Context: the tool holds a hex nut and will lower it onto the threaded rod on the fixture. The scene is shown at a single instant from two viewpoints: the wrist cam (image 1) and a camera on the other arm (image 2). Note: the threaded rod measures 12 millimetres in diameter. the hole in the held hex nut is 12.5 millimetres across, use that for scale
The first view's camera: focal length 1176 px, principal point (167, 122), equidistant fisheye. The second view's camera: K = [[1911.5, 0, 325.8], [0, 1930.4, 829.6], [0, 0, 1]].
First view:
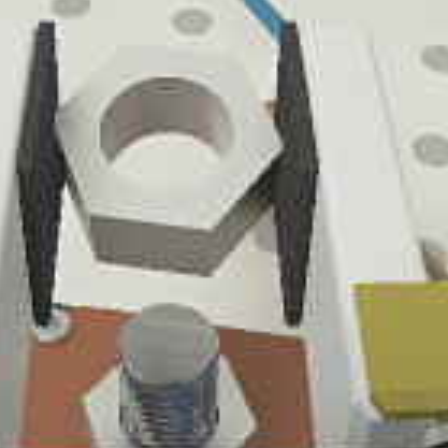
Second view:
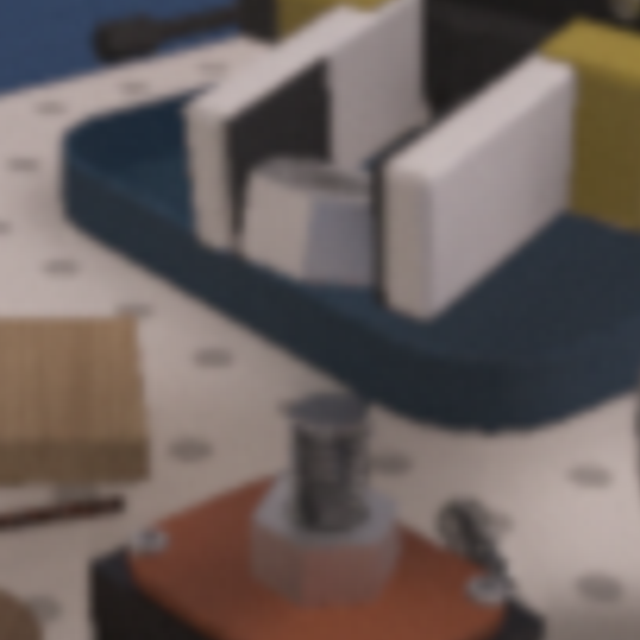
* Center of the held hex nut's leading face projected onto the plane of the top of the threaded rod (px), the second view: (315, 419)
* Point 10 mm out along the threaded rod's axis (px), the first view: (167, 290)
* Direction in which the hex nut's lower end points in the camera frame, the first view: [0.02, 0.54, 0.84]
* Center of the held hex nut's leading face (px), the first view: (168, 185)
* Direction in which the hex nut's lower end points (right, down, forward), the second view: [-0.16, 0.85, 0.51]
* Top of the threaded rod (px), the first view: (167, 342)
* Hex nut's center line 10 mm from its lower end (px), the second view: (333, 183)
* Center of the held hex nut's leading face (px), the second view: (321, 261)
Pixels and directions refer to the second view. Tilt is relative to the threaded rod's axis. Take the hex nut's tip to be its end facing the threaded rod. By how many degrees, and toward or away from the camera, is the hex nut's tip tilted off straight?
9 degrees, toward the camera.
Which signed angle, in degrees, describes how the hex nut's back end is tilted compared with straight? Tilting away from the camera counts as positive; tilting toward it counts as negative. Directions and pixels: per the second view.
+9°
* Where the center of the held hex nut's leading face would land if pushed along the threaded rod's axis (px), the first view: (169, 316)
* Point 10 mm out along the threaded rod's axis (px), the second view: (334, 343)
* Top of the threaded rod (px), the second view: (331, 410)
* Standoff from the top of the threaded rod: 23 mm
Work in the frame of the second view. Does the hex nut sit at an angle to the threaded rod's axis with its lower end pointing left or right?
Left
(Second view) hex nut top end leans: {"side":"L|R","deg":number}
{"side":"R","deg":7}
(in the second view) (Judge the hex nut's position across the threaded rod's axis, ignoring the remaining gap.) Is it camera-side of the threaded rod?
Yes.
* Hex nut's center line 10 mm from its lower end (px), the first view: (166, 132)
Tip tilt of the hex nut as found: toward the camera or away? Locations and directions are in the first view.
As found, the tip is tilted 12° away from the camera.
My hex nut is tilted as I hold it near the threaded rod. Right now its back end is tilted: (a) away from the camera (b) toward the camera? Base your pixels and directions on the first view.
b
